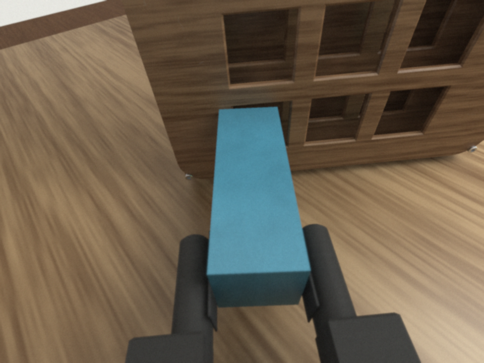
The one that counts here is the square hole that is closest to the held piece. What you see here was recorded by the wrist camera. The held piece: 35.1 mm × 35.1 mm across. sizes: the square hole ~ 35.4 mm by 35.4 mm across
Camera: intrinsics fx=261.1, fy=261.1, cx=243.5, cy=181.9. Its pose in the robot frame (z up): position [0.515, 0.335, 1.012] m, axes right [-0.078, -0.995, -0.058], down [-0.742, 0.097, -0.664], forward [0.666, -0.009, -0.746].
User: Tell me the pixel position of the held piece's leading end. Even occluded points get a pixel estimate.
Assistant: x=248, y=131
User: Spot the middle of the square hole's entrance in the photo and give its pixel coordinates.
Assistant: x=261, y=128
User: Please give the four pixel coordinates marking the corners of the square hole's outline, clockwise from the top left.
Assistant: x=232, y=107, x=291, y=101, x=287, y=146, x=237, y=151
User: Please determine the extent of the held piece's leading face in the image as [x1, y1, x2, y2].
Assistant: [219, 106, 277, 153]
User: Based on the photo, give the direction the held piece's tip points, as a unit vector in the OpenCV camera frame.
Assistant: [-0.02, -0.74, 0.67]
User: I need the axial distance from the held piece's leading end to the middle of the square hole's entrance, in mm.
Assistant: 1 mm
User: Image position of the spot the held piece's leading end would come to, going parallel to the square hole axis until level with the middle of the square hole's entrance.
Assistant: x=248, y=130
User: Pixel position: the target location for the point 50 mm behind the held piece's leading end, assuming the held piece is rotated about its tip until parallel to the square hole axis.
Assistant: x=257, y=190
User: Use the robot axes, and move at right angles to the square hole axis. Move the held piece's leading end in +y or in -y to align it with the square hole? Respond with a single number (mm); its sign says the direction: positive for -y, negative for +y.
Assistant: 9
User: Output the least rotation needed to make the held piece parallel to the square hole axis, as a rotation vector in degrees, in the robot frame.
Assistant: [0, -1, 3]
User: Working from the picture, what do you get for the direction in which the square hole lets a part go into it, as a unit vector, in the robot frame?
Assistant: [1.00, 0.00, 0.00]
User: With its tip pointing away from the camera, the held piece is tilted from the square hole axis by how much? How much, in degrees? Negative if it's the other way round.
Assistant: 1
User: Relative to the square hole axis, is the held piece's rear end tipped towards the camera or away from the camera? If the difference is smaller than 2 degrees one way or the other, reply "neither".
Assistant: neither
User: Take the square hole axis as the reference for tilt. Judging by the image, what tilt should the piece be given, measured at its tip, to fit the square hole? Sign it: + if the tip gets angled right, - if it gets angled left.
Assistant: -3°
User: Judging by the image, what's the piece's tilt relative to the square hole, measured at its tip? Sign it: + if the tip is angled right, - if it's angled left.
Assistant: 3°
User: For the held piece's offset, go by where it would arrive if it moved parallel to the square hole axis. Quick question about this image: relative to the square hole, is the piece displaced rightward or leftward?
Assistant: It's displaced leftward.
